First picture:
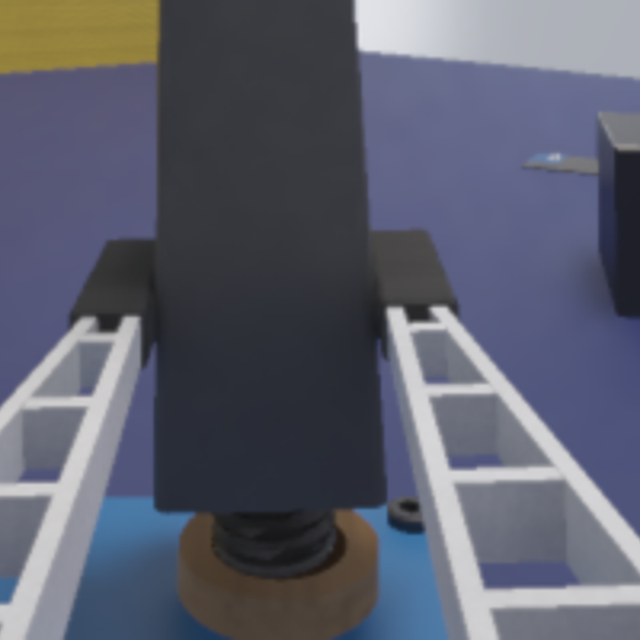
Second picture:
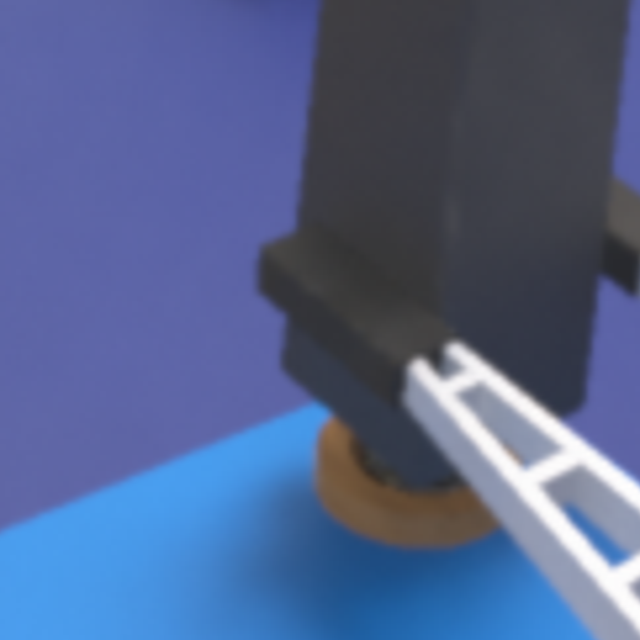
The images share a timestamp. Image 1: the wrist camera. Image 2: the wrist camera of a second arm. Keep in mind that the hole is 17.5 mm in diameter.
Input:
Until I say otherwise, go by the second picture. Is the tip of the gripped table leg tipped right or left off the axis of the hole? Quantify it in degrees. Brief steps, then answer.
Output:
Tip at [424, 455]
50 mm back along its center line: [463, 110]
If it were straight, that would be at [462, 94]
The difference has a component of 2.5 px right
At about 9.2 px/mm, that's 2.5 / 9.2 = 0.3 mm
Its top leans asin(0.3 / 50) = 0° that way
So: 0 degrees
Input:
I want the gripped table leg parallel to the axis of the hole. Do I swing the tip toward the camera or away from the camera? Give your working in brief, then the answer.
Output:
If it were straight, the gripped table leg would be seen about 53° from end-on
It's seen about 49° from end-on
Its top leans 53 - 49 = 4° toward the camera, so its tip points away from the camera
So: toward
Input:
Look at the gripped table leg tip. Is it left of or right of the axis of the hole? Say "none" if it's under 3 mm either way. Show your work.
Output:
Tip at [424, 455], hole at [419, 451]
Gap along the axis ≈ 0.6 mm
Pushed straight in, it lands at [423, 459]
Its miss has a component of 5.1 px right
Scale that way ≈ 8.11 px/mm
Offset = 5.1 / 8.11 = 0.6 mm
So: none
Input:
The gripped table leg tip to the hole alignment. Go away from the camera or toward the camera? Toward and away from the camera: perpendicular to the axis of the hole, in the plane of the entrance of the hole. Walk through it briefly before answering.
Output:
The second picture: tip at [424, 455], hole at [419, 451]
The first picture: tip at [274, 542], hole at [279, 540]
Let g be the gap along the axis, d the offset away from the second picture's camera, and s the offset to the right in the second picture
s ≈ 0.6 mm
In the second picture it looks -0.5 mm out along the axis: 0.8 g + 0.6 d = -0.5
In the first picture it looks -0.6 mm across the axis (right is positive): 0.69 d + 0.73 s = -0.6
Solving: g = 0.5 mm, d = -1.5 mm
So: away
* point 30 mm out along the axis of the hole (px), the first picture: [283, 298]
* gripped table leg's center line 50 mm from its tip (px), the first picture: [263, 144]
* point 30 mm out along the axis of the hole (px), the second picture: [441, 244]
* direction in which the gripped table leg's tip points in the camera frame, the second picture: [-0.05, 0.71, 0.70]
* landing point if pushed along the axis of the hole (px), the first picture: [274, 547]
